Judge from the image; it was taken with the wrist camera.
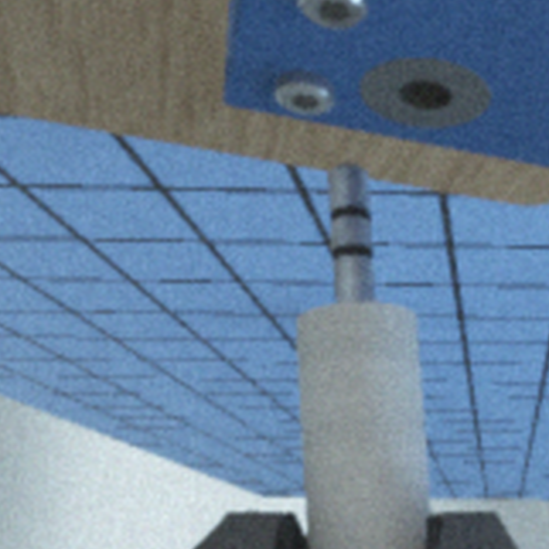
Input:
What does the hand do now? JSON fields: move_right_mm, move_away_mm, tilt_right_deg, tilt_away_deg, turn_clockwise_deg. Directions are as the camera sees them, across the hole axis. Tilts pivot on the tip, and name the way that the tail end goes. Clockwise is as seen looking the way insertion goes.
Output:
{"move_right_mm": 6.1, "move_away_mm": -13.1, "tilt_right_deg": -5, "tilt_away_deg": 1, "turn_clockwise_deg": 0}

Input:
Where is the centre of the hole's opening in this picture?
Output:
x=425, y=94

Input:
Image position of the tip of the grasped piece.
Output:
x=347, y=169

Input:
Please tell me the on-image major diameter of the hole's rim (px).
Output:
55

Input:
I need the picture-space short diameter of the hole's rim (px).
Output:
29

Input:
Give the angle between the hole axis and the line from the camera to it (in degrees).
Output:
60.1

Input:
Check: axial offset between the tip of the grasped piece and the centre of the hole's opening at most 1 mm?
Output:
Yes

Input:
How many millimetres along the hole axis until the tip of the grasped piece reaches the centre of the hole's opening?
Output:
0 mm

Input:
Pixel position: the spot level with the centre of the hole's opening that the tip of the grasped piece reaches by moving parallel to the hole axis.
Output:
x=347, y=166
